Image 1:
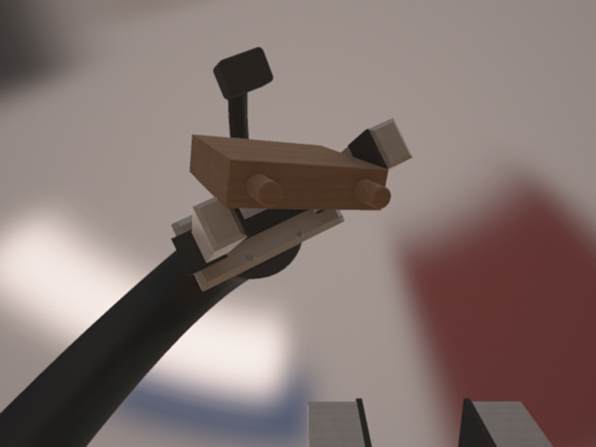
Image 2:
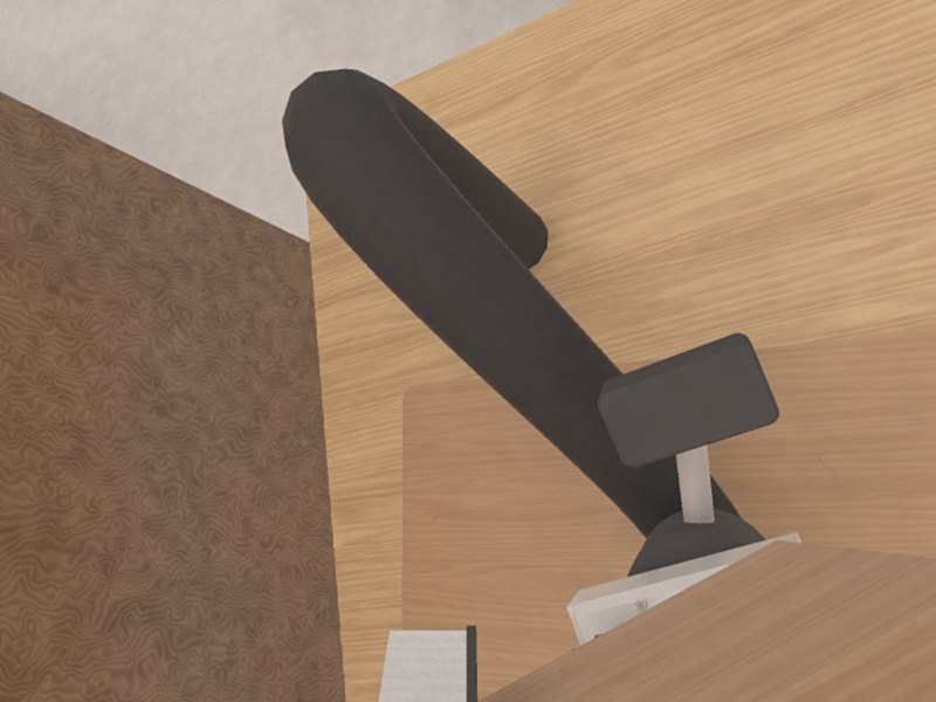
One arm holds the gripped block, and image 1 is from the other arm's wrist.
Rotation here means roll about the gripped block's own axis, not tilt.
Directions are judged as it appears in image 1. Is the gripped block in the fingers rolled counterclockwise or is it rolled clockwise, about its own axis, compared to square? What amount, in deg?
26° clockwise

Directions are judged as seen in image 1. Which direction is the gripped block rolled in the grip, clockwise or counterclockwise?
Clockwise
